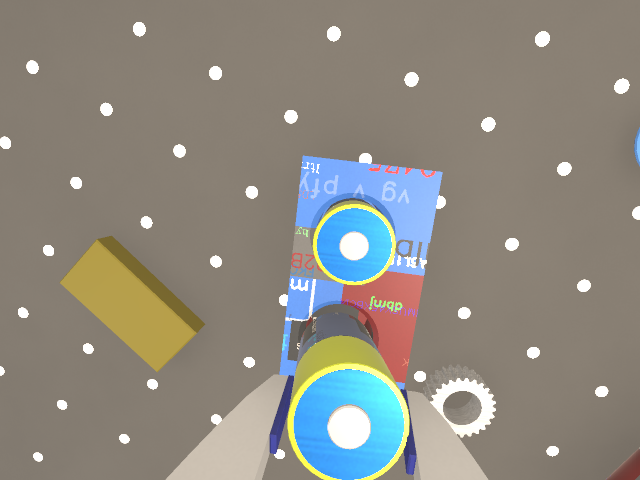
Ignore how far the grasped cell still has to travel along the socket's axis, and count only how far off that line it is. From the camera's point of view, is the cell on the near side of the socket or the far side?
The near side.

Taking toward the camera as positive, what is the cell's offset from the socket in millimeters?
2 mm

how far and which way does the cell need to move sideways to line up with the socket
1 mm right

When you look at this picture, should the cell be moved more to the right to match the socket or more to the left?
right

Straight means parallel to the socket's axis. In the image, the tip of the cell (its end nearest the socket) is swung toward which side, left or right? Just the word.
left

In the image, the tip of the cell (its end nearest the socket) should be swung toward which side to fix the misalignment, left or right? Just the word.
right

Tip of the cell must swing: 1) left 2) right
2

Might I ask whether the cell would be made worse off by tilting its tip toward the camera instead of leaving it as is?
No

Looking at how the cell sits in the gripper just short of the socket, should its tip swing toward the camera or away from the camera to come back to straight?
Its tip should swing 10° toward the camera.
